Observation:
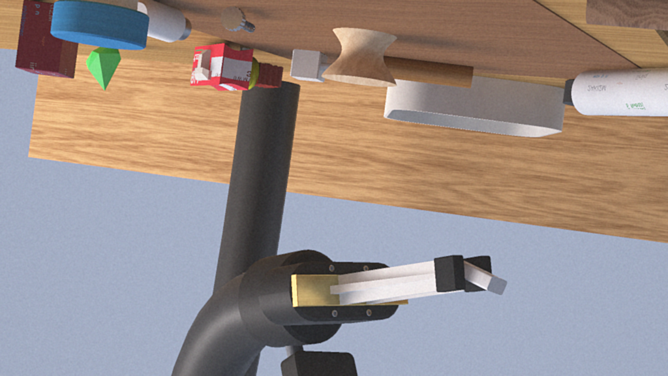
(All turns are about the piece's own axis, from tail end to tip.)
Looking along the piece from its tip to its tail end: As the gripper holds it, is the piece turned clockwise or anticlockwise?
Clockwise
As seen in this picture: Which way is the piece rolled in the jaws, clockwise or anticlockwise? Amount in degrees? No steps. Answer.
Clockwise, 13 deg
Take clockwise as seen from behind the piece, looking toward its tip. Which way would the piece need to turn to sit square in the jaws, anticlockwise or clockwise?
Clockwise
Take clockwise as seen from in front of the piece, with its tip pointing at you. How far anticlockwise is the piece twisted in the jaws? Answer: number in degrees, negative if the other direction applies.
-13
